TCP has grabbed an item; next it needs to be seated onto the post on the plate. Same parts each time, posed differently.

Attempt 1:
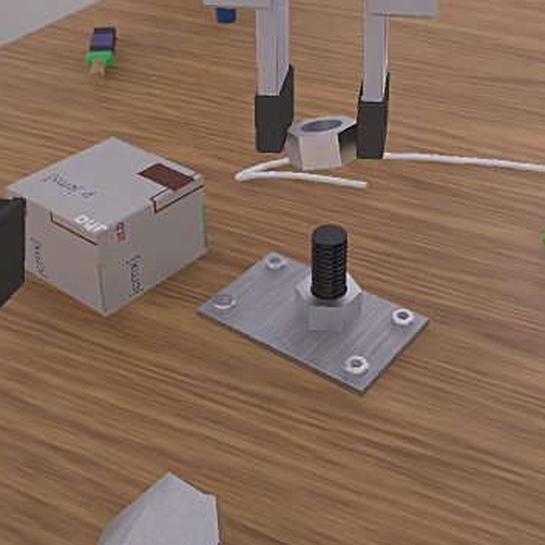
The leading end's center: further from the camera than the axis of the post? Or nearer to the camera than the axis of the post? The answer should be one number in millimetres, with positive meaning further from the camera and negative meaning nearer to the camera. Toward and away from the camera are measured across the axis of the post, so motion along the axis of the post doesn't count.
-10.4
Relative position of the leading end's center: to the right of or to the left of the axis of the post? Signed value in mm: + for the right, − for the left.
-1.0
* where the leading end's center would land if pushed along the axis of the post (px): [325, 256]

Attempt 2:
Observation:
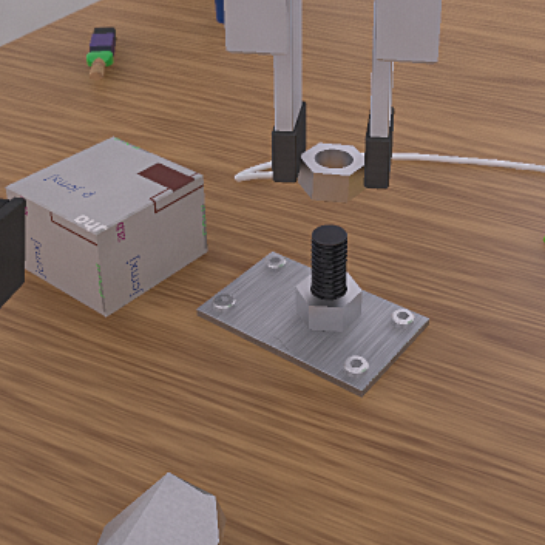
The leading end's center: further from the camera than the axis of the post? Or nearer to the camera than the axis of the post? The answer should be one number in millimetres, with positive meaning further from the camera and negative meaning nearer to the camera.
+5.3
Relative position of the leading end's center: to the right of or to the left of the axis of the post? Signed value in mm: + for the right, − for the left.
+0.6
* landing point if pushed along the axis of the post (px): [331, 223]

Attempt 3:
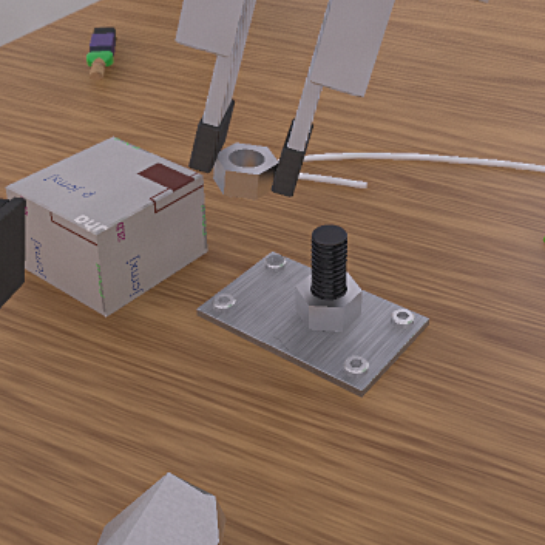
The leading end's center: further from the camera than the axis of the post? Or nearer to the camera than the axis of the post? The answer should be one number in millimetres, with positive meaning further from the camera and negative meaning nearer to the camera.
+22.8
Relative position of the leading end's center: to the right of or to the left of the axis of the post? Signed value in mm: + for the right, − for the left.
-23.2
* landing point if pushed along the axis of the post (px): [245, 191]

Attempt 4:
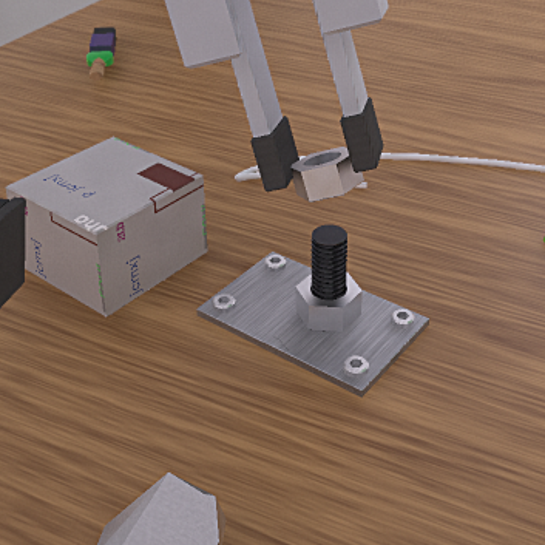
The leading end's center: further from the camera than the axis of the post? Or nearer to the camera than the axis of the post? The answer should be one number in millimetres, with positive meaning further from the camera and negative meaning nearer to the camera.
+1.7
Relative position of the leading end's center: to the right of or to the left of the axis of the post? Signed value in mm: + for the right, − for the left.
+0.2
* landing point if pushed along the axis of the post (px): [330, 230]

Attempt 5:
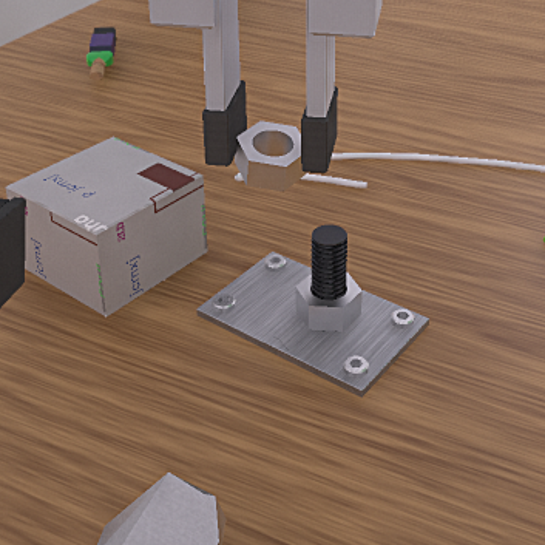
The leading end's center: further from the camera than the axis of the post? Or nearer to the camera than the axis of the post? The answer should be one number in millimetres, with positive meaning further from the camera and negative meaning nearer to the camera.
-2.9
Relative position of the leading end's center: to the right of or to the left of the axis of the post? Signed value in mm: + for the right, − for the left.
-15.3
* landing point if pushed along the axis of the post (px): [272, 240]

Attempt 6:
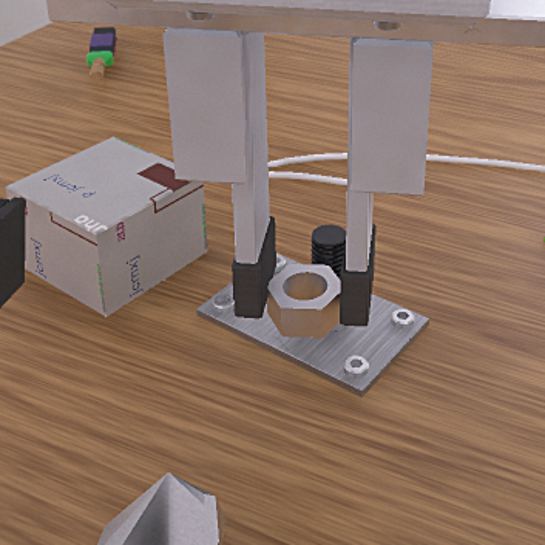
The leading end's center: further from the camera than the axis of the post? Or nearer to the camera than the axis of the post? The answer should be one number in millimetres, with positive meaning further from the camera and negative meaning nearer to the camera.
-34.4
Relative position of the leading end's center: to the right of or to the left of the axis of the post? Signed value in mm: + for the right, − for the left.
-5.6
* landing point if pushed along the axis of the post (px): [306, 316]

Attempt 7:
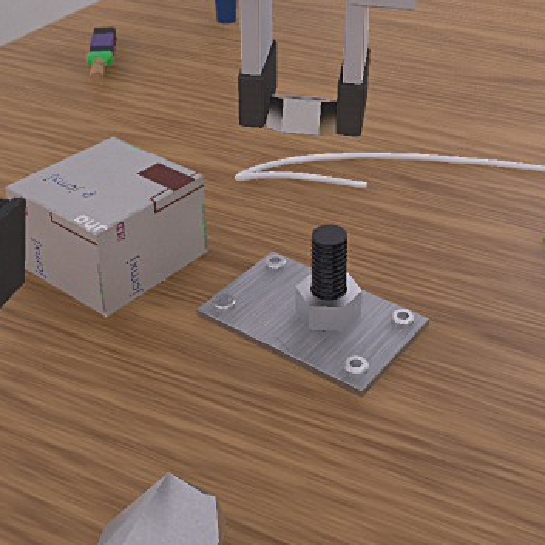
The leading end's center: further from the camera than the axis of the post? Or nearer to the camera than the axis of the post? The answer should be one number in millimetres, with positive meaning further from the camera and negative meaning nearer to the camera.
+1.4
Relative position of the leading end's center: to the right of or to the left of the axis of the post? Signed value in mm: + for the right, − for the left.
-7.0
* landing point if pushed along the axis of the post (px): [303, 231]

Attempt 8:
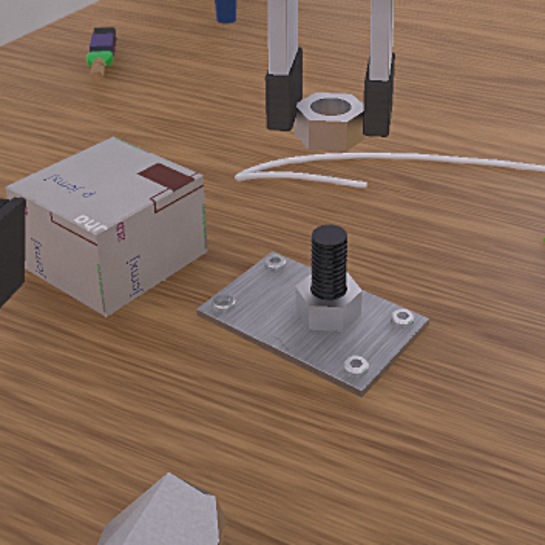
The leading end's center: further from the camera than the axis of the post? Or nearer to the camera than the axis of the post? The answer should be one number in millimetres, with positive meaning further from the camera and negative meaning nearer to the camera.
0.0
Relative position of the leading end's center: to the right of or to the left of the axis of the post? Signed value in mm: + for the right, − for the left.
0.0
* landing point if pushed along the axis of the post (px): [329, 233]
